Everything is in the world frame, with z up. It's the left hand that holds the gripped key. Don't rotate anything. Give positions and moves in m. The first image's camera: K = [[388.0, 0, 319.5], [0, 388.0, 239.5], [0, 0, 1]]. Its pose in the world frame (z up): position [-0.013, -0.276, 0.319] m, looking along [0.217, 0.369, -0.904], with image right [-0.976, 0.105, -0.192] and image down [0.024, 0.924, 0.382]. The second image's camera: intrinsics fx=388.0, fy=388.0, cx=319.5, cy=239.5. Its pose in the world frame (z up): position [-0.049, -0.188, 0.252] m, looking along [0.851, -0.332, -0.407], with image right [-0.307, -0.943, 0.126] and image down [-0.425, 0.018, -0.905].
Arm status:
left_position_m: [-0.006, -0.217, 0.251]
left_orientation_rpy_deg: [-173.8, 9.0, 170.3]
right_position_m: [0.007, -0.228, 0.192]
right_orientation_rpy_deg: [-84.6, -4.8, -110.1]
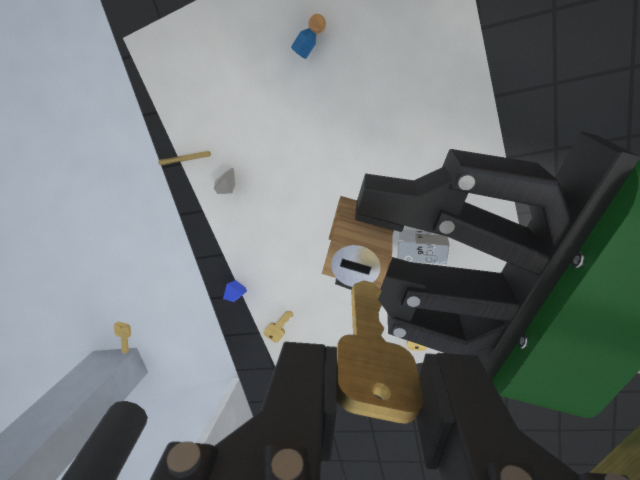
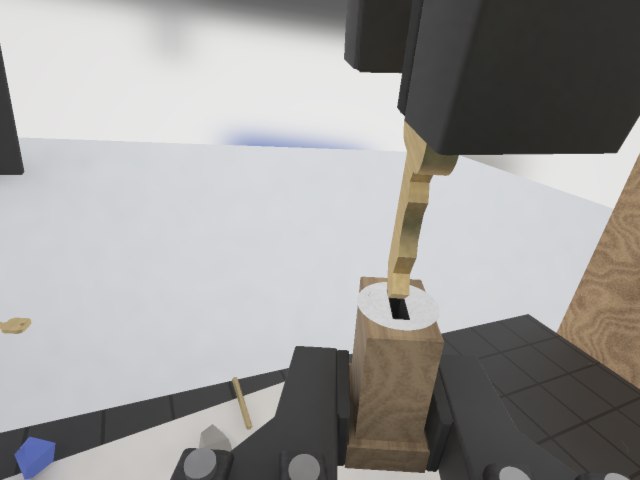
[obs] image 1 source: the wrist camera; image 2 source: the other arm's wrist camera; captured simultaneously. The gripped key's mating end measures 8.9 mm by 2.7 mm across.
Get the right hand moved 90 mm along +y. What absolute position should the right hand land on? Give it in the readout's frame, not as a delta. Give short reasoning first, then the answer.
Now at [0.007, -0.228, 0.192]
Move by [0.000, 0.090, 0.000]
x: 0.007 + 0.000 = 0.007
y: -0.228 + 0.090 = -0.138
z: 0.192 + 0.000 = 0.192
Final answer: [0.007, -0.138, 0.192]
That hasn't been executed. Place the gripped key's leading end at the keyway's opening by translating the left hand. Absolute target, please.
[-0.002, -0.220, 0.246]
